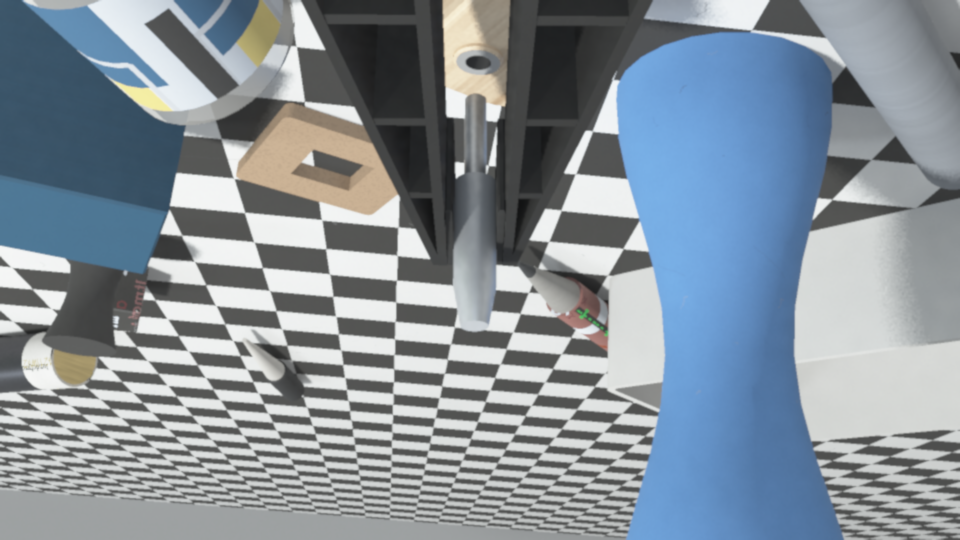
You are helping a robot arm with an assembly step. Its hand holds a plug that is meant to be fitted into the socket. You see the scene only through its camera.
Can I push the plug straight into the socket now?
Not yet. Swing the plug's tail end 3° left and 4° away from the camera, pivoting on its tip. Shift the plug 3 mm toward the camera. Then slide it straight in.
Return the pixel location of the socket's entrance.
(478, 62)
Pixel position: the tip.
(475, 97)
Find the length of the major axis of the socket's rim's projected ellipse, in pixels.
26 px
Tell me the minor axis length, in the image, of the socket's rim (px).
14 px
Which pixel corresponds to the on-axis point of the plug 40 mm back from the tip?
(474, 297)
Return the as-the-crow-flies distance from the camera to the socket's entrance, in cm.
18.7 cm
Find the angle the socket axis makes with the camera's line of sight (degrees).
57°
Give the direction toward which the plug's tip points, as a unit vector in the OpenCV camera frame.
[0.00, -0.91, 0.42]
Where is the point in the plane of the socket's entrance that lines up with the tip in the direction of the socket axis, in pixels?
(477, 70)
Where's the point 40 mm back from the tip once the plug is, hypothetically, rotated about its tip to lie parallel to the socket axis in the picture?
(460, 302)
